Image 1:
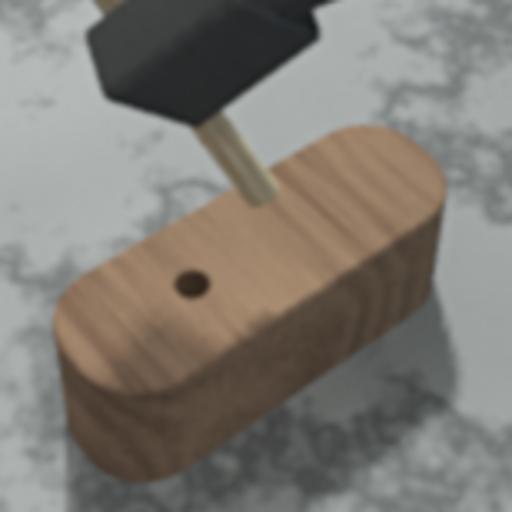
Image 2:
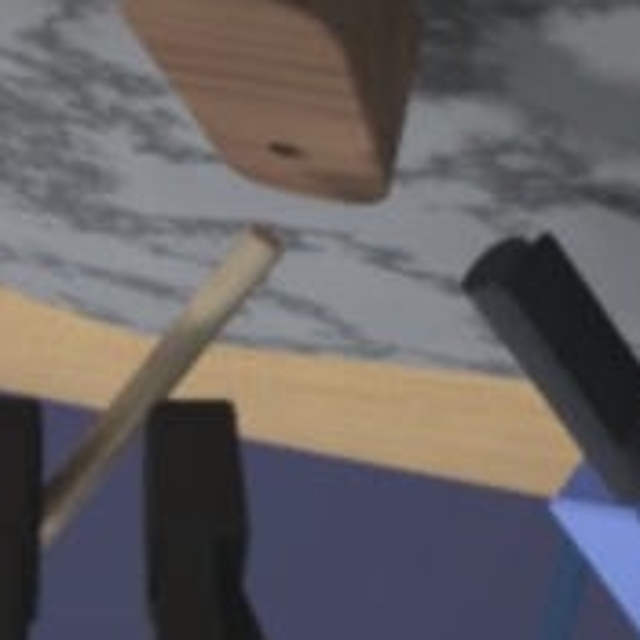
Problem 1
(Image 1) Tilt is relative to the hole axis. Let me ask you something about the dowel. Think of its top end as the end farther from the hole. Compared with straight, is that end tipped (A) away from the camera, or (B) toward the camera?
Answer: A
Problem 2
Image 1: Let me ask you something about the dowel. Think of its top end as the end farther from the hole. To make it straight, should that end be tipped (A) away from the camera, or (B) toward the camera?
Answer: B
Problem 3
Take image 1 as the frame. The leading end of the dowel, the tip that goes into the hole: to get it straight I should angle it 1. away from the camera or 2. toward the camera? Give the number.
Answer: 1
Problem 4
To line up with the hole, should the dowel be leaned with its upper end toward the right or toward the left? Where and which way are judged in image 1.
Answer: Its upper end should be leaned toward the right.
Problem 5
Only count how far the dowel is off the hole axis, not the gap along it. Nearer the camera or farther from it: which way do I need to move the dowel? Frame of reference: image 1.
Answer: Nearer the camera.
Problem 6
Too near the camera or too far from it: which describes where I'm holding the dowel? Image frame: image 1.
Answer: Too far from it.
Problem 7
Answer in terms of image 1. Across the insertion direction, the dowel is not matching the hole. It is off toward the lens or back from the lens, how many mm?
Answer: Back from the lens, 3.3 mm.
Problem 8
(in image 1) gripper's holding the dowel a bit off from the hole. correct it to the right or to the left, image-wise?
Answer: to the left
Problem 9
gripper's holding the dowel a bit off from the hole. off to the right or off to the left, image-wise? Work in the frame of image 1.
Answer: to the right
